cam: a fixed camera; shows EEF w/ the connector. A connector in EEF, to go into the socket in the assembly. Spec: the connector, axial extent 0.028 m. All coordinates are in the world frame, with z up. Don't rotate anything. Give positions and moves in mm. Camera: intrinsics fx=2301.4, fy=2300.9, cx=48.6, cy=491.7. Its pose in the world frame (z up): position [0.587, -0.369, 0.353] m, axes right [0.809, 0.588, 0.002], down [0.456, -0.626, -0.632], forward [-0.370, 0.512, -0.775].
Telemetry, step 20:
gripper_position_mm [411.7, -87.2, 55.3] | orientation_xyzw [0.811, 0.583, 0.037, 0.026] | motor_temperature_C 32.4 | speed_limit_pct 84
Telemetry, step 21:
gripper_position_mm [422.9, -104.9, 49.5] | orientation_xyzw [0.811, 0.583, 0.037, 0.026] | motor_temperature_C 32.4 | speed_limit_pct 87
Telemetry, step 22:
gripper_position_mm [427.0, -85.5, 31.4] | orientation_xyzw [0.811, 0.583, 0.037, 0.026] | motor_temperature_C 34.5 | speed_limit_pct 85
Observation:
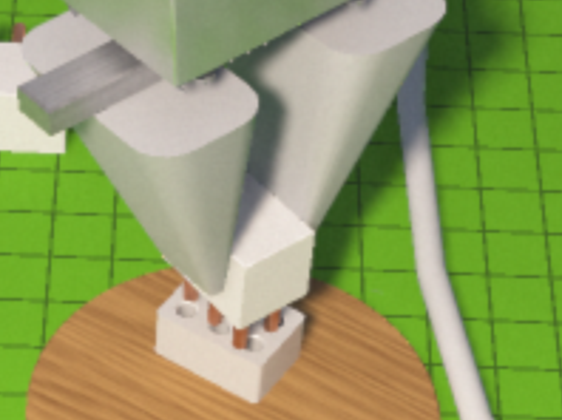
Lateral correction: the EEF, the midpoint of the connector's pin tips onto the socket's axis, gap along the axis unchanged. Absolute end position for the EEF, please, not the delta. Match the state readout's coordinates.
[427.0, -85.2, 31.4]
